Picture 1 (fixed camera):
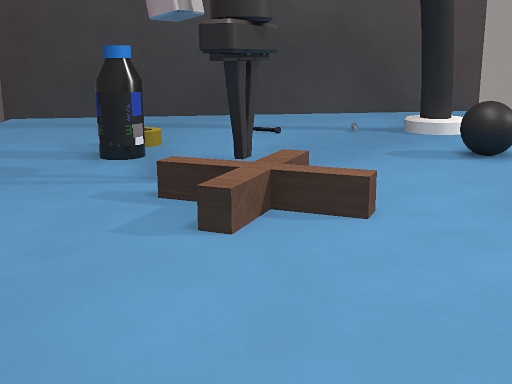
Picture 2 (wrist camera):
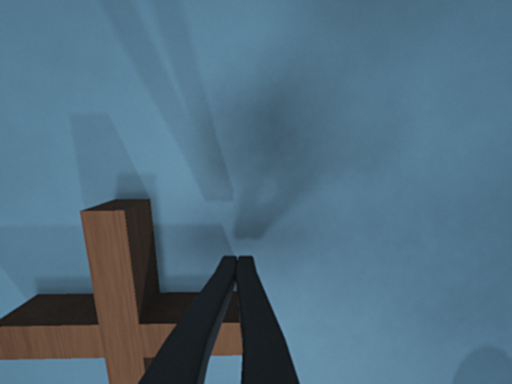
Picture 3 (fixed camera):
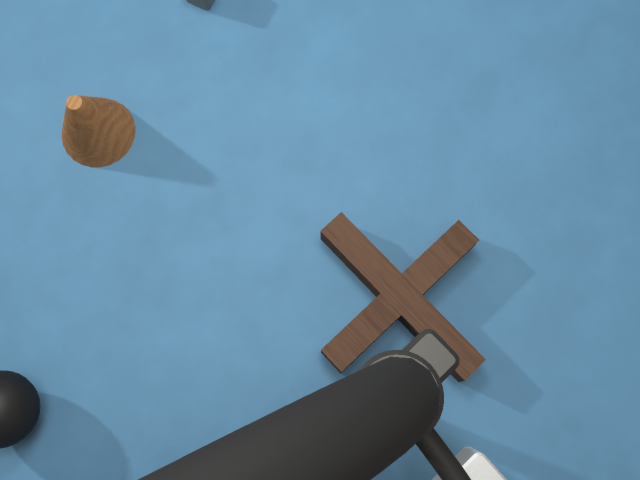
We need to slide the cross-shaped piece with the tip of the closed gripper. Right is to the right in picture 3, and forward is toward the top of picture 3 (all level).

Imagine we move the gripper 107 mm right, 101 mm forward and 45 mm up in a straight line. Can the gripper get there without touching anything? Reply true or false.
true
